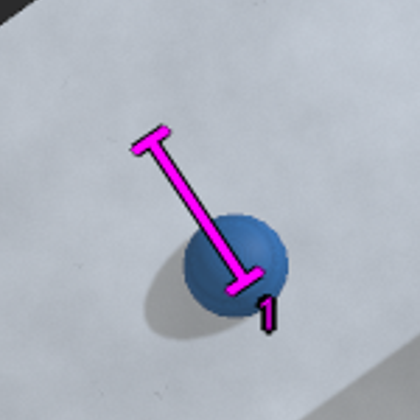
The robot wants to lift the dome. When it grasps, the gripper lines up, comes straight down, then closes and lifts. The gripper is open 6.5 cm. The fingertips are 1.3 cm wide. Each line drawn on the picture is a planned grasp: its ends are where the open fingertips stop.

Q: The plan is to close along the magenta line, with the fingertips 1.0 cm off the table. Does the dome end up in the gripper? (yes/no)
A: no
